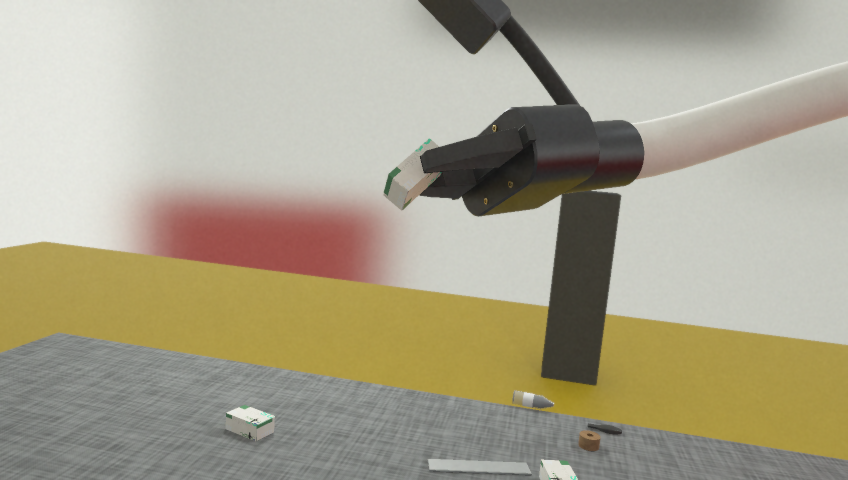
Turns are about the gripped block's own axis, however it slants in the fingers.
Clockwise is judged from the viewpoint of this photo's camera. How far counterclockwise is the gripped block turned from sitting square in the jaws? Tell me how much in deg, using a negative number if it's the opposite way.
15
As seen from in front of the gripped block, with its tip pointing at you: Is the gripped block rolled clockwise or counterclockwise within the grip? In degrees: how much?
counterclockwise, 15 degrees
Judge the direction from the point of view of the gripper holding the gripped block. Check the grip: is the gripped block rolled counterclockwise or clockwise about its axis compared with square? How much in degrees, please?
clockwise, 15 degrees
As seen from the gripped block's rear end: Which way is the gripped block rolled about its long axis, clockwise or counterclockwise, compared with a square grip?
clockwise
